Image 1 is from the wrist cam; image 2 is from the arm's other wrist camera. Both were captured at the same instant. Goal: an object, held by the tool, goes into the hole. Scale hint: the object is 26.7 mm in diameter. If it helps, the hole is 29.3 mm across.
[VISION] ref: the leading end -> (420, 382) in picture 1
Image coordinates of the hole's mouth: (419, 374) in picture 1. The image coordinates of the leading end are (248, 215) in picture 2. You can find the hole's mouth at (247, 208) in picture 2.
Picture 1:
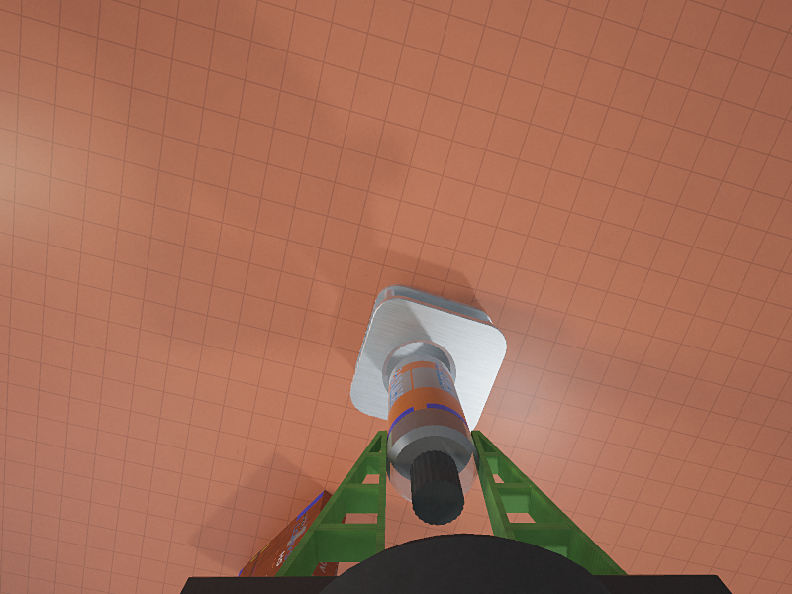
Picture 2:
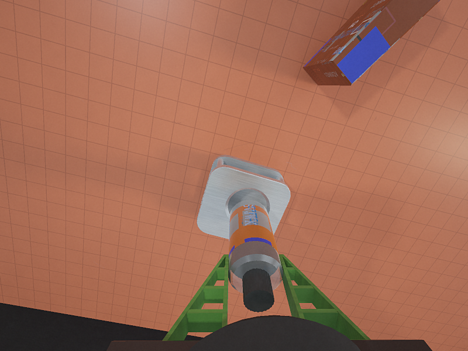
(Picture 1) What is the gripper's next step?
It's lined up and straight, so guide it straight in.
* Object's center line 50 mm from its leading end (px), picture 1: (431, 457)
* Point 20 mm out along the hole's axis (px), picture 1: (422, 396)
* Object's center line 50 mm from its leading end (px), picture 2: (255, 268)
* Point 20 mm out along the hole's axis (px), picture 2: (249, 223)
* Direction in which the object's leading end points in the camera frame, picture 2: [-0.01, -0.38, 0.93]
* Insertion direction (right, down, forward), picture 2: [-0.01, -0.37, 0.93]
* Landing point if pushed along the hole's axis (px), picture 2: (247, 208)
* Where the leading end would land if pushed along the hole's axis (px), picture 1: (418, 373)
